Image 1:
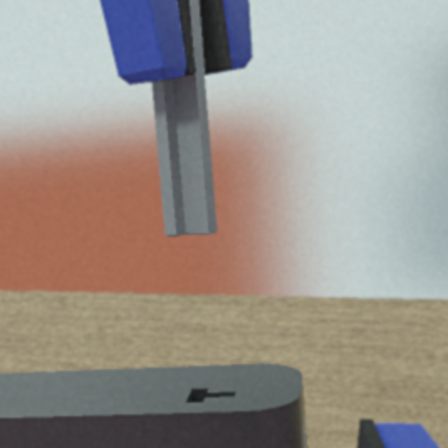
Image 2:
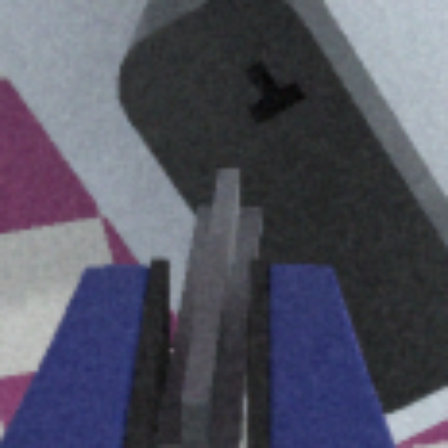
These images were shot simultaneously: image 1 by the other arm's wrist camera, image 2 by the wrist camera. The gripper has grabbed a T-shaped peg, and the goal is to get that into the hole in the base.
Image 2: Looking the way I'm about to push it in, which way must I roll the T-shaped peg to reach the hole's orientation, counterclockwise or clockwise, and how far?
Counterclockwise, 31°.
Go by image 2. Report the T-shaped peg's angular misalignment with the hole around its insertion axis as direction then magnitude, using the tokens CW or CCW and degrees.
CW 31
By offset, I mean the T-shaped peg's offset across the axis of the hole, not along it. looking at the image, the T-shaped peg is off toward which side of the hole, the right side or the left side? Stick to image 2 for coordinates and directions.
the left side
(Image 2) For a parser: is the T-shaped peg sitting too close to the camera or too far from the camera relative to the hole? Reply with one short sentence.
It is too far from the camera.
